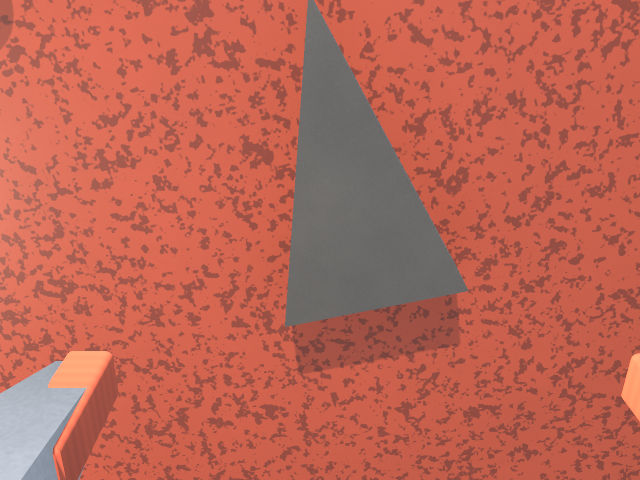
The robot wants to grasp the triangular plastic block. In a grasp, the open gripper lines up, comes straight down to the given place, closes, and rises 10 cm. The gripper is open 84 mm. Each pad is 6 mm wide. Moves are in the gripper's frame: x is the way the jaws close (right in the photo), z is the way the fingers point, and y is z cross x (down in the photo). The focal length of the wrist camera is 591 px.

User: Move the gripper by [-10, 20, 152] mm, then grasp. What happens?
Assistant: A finger hits the triangular plastic block on the way in.
